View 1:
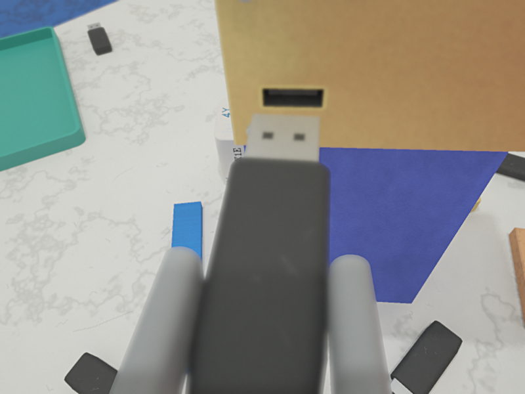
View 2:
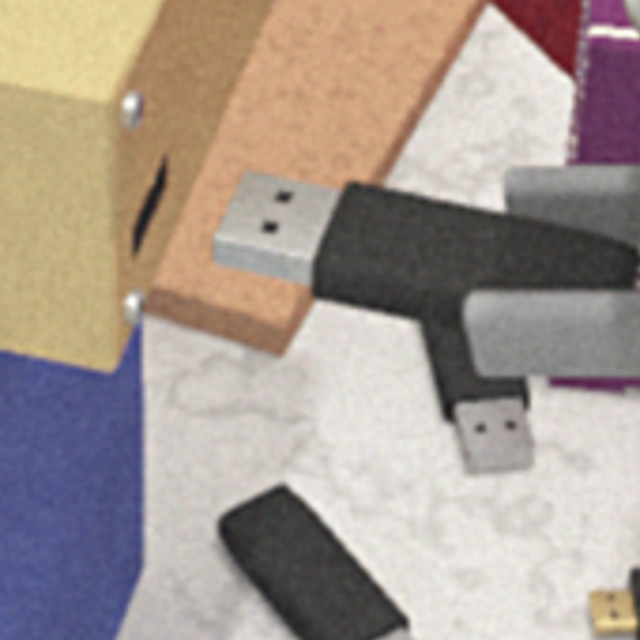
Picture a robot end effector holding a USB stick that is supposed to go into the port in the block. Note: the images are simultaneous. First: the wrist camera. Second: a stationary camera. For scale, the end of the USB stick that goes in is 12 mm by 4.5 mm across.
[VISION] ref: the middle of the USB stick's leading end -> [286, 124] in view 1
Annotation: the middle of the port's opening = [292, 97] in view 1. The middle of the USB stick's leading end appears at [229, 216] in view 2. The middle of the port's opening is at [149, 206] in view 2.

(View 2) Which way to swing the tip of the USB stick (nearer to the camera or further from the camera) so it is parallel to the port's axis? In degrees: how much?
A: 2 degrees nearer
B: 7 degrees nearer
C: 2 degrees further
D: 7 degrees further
A

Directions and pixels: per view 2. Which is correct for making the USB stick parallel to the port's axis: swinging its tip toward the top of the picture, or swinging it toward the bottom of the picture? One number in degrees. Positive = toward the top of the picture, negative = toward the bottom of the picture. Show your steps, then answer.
Tip at [229, 216]
30 mm back along its center line: [482, 271]
If it were straight, that would be at [484, 267]
The difference has a component of 4.3 px toward the bottom of the picture
At about 8.91 px/mm, that's 4.3 / 8.91 = 0.5 mm
Its back end leans asin(0.5 / 30) = 1° that way, so its tip points toward the top of the picture
=> -1

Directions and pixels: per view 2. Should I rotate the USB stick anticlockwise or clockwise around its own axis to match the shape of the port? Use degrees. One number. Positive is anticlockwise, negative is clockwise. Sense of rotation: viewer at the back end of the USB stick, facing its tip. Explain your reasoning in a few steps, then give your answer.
Across its tip, its midline runs from [229, 201] to [229, 230]
Matched to the port, that would run from [229, 201] to [229, 230]
So it's rolled about 0°
=> 0

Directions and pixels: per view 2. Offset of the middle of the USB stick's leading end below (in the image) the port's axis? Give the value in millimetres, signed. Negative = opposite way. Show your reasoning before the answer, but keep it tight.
Tip at [229, 216], port at [149, 206]
Gap along the axis ≈ 9.8 mm
Pushed straight in, it lands at [147, 199]
Its miss has a component of 6.6 px toward the top of the picture
Scale that way ≈ 8.71 px/mm
Offset = 6.6 / 8.71 = 0.8 mm
=> -0.8

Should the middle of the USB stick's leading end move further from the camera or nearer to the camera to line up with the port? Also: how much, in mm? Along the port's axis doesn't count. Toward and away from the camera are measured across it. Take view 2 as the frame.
further, 2.0 mm
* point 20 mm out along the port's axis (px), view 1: [288, 173]
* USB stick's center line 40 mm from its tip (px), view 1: [259, 348]
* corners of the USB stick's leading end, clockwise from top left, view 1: [252, 112], [320, 115], [318, 134], [254, 131]
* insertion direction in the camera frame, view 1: [0.08, -0.79, 0.60]
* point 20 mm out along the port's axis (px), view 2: [316, 240]
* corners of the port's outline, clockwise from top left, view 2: [164, 157], [164, 187], [133, 257], [133, 227]
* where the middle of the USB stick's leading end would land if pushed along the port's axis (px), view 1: [288, 89]
